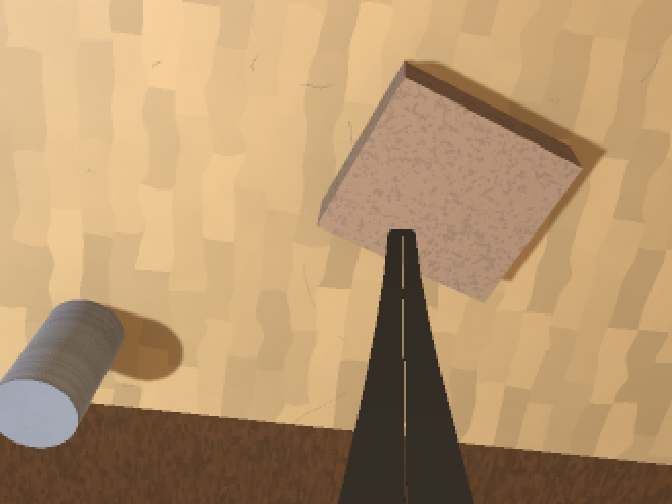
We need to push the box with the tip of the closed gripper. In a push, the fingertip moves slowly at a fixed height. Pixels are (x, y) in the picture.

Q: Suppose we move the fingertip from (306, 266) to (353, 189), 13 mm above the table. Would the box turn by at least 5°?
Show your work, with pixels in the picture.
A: In the picture, it goes mostly up.
The center of mass is at (445, 185).
The push's line passes left of the center of mass.
Pushing up, left of the center of mass, turns it clockwise.
Answer: Yes
